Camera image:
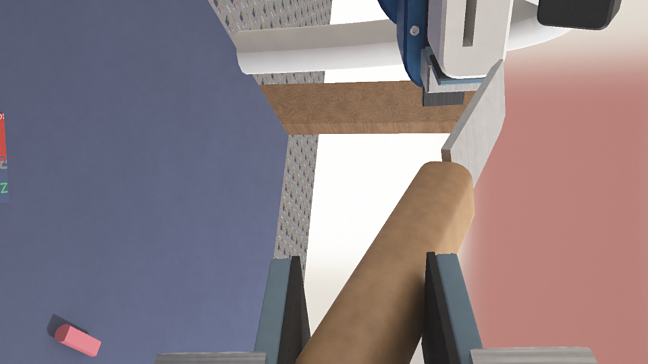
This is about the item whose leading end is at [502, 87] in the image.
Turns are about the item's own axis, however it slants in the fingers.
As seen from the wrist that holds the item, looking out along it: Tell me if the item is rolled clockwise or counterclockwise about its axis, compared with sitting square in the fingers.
Counterclockwise
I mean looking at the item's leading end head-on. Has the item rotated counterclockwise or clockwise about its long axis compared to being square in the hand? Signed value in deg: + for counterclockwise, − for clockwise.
-9.3
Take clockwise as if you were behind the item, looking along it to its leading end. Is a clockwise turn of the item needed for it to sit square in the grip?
Yes
